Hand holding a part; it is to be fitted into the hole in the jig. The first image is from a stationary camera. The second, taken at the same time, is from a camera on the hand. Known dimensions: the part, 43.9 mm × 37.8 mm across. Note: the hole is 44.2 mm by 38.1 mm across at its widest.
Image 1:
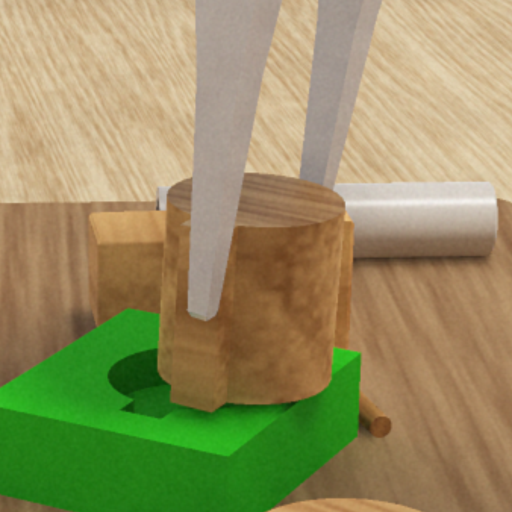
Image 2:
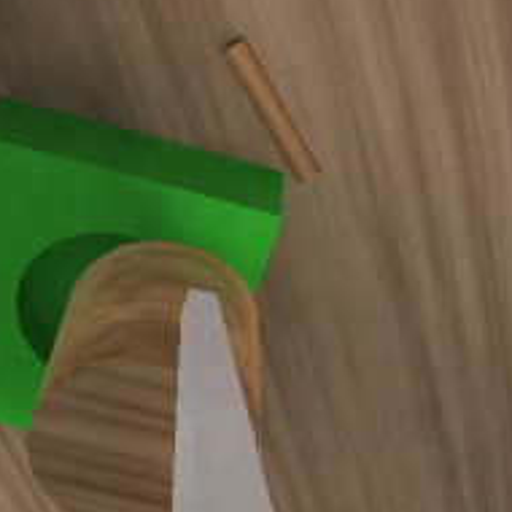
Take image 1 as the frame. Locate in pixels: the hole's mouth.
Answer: (194, 376)
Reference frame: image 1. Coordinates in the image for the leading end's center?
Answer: (244, 371)
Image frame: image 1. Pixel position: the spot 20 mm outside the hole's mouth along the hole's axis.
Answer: (195, 290)
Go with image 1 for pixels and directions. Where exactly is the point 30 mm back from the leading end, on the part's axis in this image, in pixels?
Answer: (253, 240)
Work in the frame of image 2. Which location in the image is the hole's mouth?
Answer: (108, 316)
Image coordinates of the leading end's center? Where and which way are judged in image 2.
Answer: (162, 325)
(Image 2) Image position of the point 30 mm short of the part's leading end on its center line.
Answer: (147, 423)
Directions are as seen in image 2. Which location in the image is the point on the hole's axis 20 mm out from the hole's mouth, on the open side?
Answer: (89, 377)
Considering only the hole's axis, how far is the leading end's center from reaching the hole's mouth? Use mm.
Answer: 2 mm
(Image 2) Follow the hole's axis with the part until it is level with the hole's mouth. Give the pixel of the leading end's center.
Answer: (163, 319)
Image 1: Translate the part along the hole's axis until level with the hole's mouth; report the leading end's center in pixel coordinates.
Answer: (243, 381)
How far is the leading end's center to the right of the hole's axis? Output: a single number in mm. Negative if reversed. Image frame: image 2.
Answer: 11
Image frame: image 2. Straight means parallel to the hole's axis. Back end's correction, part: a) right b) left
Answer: b
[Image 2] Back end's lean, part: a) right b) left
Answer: a
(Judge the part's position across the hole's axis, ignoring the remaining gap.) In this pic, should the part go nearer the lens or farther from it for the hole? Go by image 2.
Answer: Farther
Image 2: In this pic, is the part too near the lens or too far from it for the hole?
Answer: Too near
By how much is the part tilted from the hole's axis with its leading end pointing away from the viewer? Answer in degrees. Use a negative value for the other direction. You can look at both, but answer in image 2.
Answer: 1
